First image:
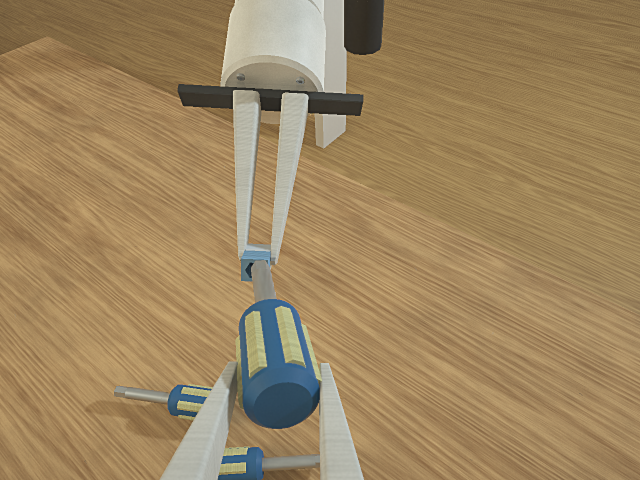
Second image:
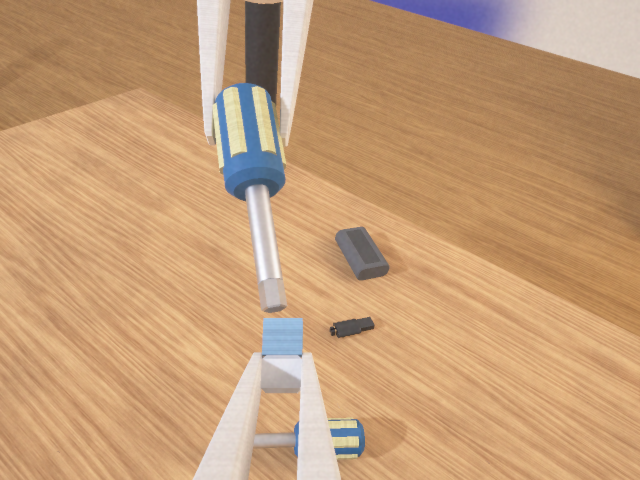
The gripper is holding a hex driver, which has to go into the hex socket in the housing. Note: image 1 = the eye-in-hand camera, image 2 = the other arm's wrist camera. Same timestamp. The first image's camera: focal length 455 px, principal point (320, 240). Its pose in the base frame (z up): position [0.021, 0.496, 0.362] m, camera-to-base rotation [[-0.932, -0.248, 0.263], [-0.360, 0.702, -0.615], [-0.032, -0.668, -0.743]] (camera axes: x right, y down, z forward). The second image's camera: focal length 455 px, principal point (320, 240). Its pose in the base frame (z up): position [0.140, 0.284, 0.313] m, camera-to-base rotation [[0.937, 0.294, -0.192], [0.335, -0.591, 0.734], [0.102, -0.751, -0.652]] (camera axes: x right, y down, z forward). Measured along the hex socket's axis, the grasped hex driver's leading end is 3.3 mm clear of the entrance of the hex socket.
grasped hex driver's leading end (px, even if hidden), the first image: (260, 267)
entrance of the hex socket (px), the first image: (254, 270)
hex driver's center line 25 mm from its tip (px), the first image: (264, 292)
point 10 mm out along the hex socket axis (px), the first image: (251, 278)
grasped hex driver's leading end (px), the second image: (274, 309)
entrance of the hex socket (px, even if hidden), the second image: (283, 321)
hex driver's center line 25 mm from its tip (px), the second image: (264, 244)
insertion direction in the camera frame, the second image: [0.00, 0.94, -0.34]
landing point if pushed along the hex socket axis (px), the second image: (274, 319)
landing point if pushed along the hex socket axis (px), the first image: (261, 264)
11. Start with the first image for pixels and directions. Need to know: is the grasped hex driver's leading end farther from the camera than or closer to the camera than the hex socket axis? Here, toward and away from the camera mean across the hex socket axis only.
closer
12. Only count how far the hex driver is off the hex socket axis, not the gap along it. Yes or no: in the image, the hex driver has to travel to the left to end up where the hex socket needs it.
Yes
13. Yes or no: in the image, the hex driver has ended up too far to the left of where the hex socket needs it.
No
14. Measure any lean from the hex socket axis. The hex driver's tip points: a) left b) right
a
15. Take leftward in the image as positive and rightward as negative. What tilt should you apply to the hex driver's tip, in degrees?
-11°
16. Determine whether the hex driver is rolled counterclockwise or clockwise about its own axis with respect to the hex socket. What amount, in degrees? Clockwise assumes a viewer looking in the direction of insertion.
2 degrees counterclockwise
